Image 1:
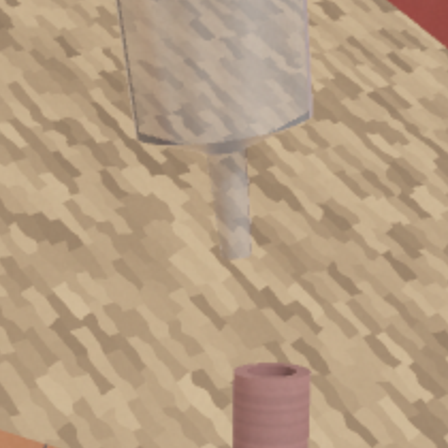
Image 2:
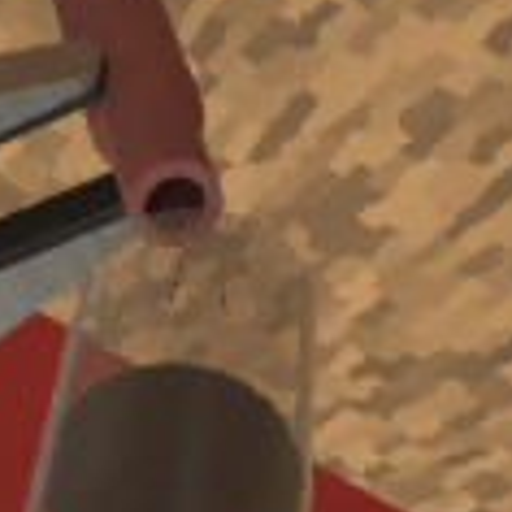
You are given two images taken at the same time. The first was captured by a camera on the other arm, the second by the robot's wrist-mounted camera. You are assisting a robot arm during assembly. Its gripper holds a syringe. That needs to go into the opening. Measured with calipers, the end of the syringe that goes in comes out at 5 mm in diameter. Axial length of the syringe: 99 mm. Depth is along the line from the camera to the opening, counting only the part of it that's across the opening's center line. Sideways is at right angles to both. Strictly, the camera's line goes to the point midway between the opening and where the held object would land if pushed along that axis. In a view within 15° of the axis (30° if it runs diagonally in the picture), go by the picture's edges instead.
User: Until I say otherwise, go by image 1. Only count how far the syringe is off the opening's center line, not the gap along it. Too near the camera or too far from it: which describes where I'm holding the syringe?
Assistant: Too far from it.
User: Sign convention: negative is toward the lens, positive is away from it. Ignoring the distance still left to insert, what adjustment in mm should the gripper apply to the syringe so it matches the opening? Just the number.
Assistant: -2.6
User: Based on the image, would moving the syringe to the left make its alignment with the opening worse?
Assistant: Yes
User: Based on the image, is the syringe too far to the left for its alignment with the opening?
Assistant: Yes
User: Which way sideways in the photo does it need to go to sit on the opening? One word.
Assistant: right
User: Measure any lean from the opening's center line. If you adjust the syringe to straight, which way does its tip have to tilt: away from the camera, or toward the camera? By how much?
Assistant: Toward the camera, 12.6 degrees
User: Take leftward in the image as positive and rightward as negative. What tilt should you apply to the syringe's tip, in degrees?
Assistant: 5.8°
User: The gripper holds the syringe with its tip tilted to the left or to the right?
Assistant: The tip is tilted to the right.
